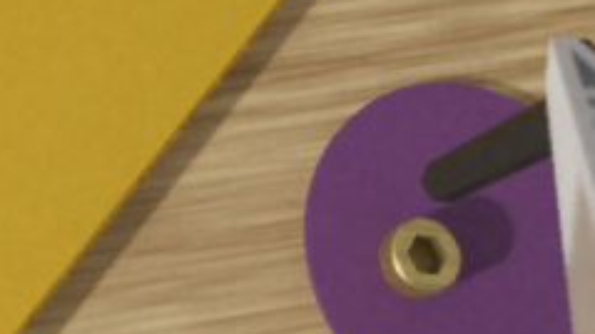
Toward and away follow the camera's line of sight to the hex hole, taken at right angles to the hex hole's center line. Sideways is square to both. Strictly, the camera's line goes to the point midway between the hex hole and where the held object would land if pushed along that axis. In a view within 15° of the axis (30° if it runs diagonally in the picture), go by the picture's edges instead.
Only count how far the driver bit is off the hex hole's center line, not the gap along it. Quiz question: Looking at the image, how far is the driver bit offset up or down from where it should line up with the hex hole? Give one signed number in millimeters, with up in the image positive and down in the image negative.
+7 mm
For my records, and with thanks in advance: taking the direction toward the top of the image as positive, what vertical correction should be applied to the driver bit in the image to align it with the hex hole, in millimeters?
-7 mm
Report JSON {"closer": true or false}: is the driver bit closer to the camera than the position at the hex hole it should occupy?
{"closer": true}
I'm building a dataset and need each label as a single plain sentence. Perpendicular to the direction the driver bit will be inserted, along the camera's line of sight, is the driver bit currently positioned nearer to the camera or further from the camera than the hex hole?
It is positioned nearer to the camera.
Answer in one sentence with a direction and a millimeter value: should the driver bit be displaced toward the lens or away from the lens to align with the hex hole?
It should be displaced 2 mm away from the lens.
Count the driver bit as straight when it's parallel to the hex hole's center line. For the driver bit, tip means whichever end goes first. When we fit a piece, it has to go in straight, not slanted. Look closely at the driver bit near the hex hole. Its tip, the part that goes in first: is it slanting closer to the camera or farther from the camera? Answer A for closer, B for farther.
A
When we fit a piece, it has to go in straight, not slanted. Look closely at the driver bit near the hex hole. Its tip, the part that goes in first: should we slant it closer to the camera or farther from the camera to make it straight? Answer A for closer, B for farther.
B
